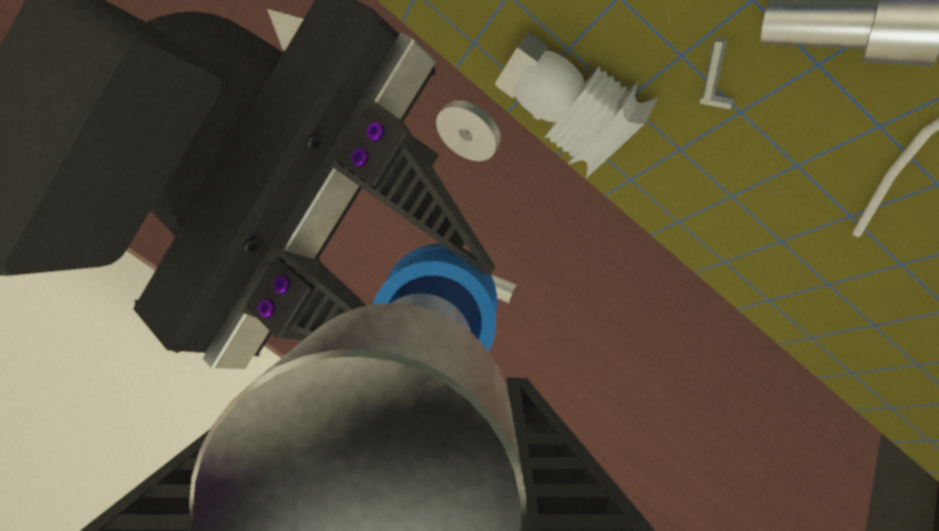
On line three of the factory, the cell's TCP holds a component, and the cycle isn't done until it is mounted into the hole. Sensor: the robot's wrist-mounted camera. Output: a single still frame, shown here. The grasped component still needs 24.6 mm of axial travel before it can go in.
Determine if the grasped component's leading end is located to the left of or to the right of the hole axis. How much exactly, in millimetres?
Left, 0.4 mm
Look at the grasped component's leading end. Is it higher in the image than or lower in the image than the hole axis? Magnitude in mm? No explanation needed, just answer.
Higher, 1.5 mm
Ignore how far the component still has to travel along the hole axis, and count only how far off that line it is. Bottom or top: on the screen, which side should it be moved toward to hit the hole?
bottom
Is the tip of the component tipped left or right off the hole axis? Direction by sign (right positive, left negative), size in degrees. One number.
0.2
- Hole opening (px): [432, 323]
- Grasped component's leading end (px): [421, 344]
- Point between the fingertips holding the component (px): [401, 395]
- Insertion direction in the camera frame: [0.01, -0.11, 0.99]
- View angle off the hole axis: 12.7°
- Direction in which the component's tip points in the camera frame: [0.01, -0.11, 0.99]
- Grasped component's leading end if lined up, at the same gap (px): [423, 352]
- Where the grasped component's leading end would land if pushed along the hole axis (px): [431, 316]
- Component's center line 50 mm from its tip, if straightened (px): [377, 468]
